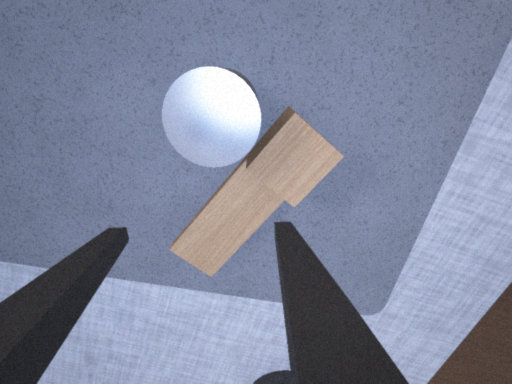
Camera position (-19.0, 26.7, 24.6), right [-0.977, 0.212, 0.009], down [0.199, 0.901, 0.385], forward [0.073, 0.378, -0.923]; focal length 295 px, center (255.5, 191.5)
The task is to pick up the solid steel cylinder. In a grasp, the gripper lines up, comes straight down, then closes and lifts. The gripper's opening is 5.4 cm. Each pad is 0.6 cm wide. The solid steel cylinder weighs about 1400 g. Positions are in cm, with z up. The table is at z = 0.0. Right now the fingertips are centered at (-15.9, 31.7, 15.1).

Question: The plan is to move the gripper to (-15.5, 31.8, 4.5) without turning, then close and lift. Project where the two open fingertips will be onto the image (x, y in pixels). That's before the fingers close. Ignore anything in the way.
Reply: (181, 157) and (258, 154)

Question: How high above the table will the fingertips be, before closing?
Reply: 4.5 cm

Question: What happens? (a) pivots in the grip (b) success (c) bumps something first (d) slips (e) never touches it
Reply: d
